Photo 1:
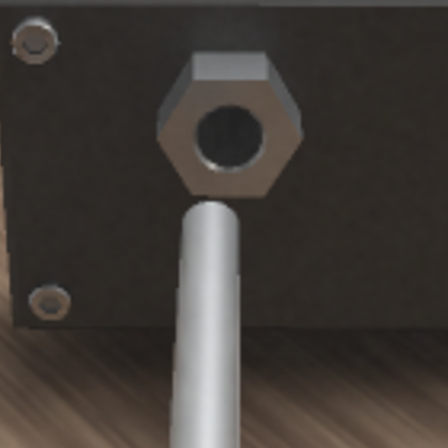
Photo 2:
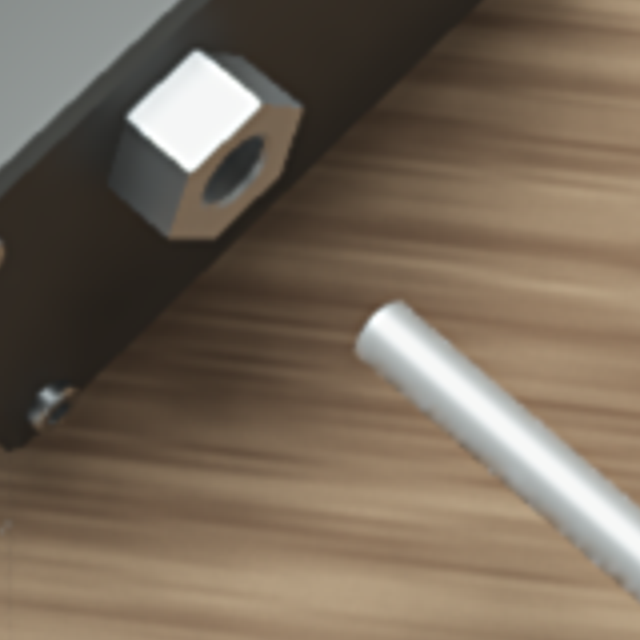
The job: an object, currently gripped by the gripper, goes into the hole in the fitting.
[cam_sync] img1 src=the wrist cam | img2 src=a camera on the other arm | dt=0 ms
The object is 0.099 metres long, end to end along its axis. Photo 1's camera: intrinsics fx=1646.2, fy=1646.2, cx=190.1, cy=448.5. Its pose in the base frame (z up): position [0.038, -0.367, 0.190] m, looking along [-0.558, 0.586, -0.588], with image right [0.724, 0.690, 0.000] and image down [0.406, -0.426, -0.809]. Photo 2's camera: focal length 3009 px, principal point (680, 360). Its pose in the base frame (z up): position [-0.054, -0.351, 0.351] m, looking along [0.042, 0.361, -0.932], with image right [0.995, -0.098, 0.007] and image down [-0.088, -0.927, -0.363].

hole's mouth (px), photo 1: (229, 139)
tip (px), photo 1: (210, 227)
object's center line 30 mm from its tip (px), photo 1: (206, 380)
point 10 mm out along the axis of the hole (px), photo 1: (230, 177)
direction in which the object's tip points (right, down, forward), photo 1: [0.02, -0.59, 0.81]
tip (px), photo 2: (379, 328)
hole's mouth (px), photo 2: (236, 172)
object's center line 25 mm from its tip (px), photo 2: (587, 509)
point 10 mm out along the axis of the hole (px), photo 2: (316, 240)
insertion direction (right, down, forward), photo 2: [-0.75, -0.62, 0.24]
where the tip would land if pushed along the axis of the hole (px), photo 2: (220, 194)
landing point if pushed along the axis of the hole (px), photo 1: (210, 147)

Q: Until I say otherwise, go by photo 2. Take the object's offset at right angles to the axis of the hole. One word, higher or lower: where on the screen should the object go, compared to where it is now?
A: higher
